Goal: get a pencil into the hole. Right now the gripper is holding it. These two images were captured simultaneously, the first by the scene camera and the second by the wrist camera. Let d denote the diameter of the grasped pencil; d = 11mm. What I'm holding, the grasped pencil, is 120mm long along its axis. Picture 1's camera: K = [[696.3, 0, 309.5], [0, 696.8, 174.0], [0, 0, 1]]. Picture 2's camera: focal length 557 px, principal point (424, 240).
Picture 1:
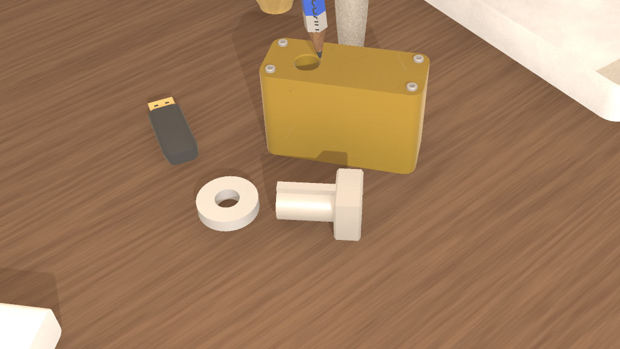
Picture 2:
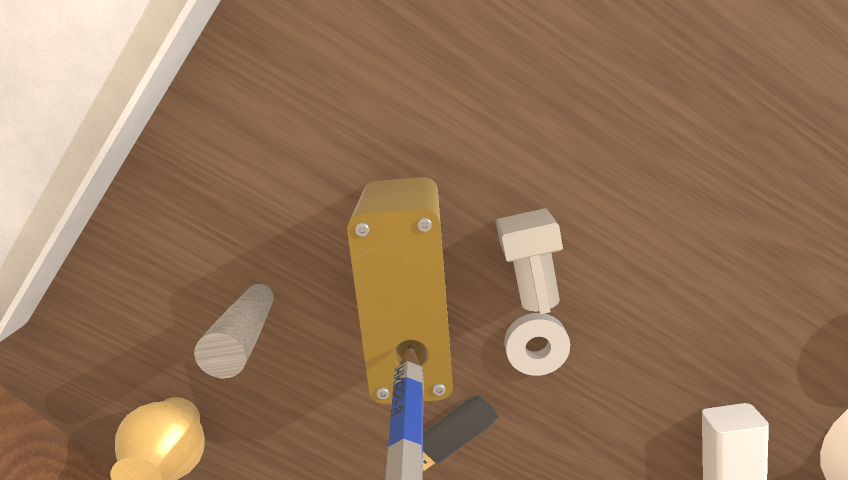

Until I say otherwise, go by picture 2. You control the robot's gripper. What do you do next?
Tilt the pencil's rear end 5° to the near side, pivoting on its leading end. Shift the pencil 6.7 mm to the far side. Then push it straight in.
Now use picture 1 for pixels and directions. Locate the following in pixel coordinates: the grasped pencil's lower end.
(320, 57)
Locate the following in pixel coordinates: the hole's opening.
(307, 62)
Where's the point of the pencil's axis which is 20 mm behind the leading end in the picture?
(315, 21)
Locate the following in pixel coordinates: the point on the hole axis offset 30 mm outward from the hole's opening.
(304, 8)
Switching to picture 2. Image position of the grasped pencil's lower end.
(410, 345)
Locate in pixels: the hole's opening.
(410, 355)
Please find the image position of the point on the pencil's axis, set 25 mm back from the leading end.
(408, 388)
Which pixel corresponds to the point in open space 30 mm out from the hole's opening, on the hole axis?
(408, 402)
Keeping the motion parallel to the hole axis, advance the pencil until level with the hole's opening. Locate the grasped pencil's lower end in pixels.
(410, 339)
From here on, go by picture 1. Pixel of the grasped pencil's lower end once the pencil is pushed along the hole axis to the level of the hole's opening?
(320, 64)
